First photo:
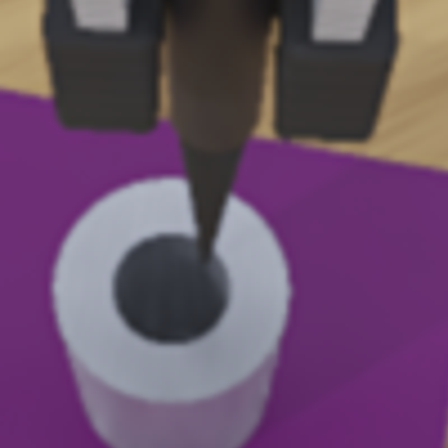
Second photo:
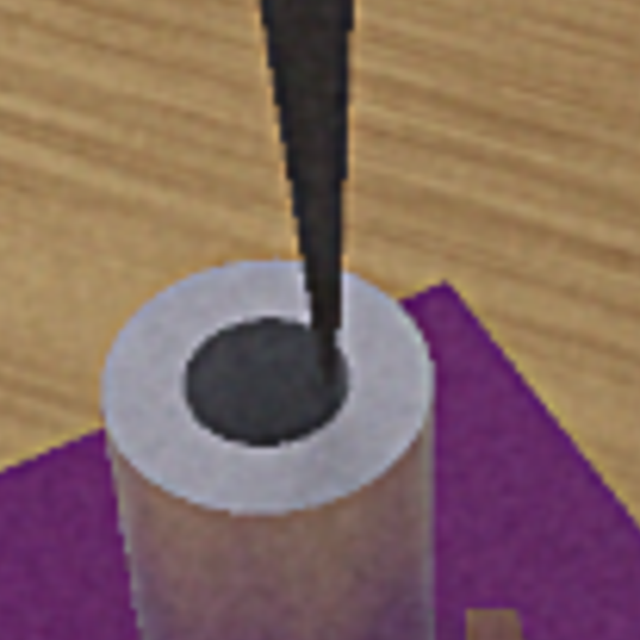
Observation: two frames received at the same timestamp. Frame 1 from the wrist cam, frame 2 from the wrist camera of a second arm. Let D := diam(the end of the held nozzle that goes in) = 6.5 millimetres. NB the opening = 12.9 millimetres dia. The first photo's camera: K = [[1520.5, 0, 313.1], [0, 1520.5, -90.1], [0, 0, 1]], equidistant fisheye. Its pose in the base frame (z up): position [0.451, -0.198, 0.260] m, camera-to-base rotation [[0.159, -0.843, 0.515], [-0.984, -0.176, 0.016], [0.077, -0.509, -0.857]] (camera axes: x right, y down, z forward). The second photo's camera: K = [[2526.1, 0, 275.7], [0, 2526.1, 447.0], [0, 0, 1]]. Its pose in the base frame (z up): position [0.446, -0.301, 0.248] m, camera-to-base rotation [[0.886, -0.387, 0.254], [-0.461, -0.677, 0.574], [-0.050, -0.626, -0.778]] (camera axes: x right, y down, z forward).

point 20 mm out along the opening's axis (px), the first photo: [169, 229]
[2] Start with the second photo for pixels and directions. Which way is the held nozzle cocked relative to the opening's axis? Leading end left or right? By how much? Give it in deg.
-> 0°
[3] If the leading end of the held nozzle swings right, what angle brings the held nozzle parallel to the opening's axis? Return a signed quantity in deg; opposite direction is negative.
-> 0
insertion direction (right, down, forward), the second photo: [0.05, 0.63, 0.78]
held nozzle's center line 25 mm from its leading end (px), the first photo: [210, 180]
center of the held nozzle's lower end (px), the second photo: [329, 381]
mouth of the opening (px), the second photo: [266, 381]
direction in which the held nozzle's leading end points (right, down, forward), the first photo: [-0.08, 0.50, 0.86]
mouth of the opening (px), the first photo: [171, 288]
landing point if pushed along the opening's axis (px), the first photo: [205, 260]
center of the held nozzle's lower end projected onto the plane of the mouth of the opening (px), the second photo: [329, 388]
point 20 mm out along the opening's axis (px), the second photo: [251, 195]
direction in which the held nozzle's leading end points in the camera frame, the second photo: [0.06, 0.62, 0.78]
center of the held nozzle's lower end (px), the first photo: [205, 258]
